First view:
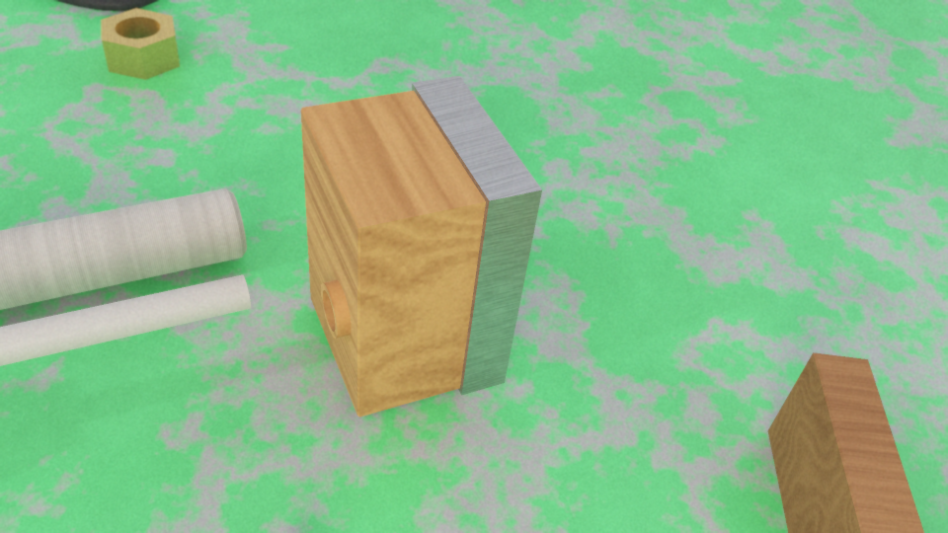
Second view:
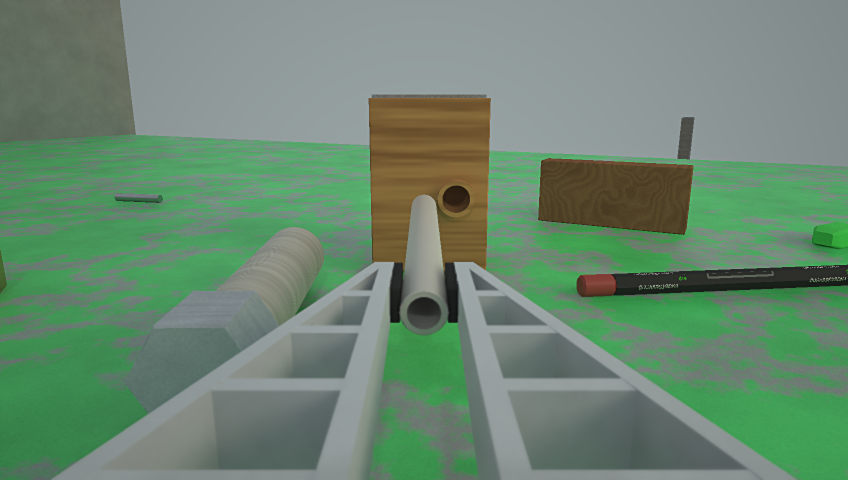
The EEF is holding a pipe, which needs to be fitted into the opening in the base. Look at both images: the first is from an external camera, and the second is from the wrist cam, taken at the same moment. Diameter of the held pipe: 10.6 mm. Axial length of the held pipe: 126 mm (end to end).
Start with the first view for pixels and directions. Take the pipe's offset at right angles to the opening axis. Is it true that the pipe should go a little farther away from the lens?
No
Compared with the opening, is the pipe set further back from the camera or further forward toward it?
Further back
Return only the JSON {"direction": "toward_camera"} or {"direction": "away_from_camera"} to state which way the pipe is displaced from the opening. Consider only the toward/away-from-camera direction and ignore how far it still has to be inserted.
{"direction": "away_from_camera"}
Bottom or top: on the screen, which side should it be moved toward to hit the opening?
bottom
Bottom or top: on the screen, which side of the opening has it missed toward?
top
